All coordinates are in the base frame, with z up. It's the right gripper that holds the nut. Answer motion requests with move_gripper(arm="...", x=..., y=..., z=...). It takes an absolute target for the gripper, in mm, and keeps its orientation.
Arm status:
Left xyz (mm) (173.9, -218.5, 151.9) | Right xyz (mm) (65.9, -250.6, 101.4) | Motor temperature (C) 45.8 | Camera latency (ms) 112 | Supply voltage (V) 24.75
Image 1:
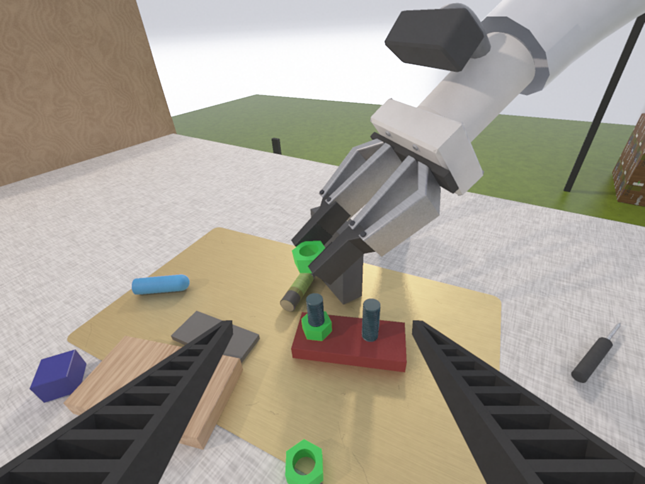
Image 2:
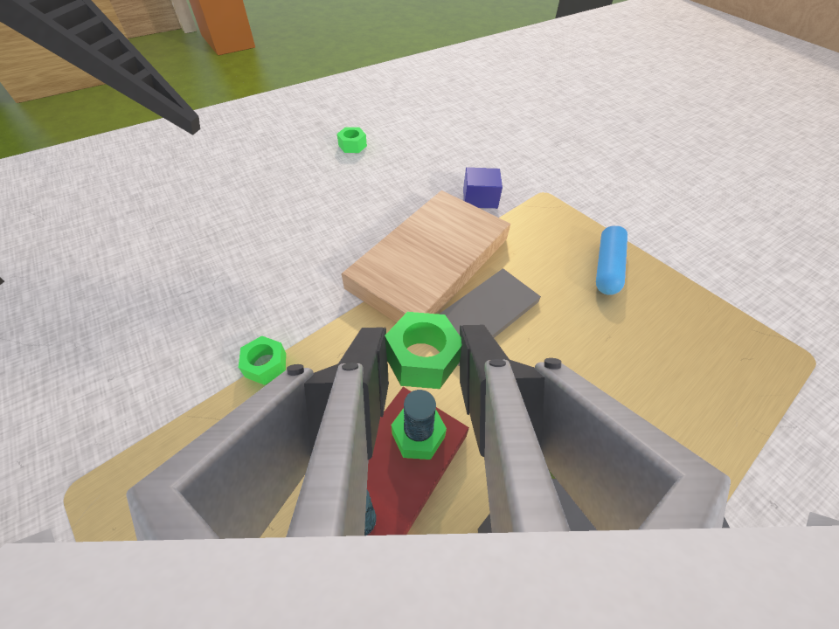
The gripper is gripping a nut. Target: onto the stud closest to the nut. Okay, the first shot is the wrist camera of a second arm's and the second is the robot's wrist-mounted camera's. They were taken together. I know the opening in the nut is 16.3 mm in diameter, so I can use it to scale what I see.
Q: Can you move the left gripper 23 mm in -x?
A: move_gripper(arm="left", x=150.9, y=-218.5, z=151.9)
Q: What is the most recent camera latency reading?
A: 112 ms
